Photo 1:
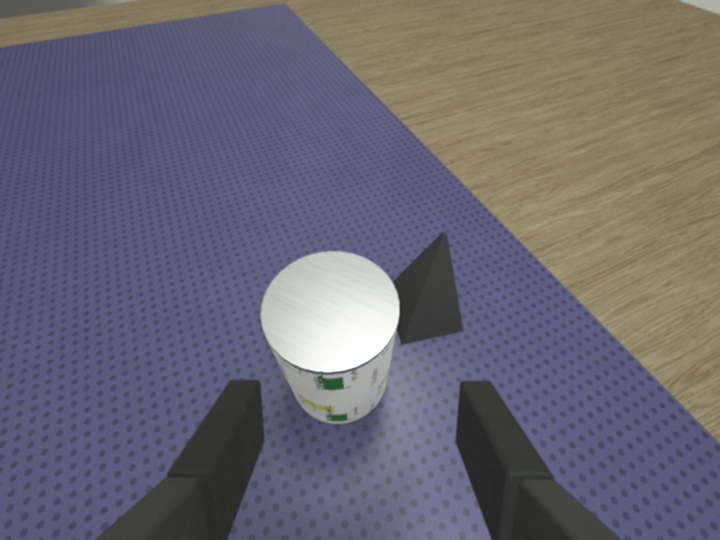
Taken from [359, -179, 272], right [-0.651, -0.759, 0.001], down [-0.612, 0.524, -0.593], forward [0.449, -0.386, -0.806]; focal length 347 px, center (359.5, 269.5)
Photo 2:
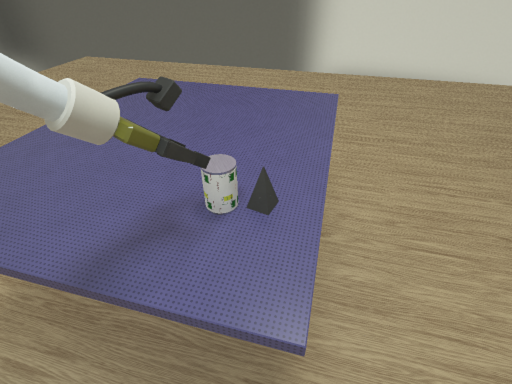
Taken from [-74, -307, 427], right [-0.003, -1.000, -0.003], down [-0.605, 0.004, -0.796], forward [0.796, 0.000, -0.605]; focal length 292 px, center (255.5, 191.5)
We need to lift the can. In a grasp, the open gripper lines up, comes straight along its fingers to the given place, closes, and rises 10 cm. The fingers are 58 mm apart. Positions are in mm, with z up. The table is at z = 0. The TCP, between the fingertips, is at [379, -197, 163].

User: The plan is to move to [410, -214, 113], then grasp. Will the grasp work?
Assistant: No

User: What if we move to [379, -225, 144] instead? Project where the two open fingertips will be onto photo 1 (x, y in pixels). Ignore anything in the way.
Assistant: [340, 372] and [495, 373]

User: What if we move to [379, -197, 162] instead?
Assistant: [264, 412] and [456, 413]

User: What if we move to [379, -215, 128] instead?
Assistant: [322, 403] and [466, 404]

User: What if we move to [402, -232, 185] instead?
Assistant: [306, 259] and [488, 260]
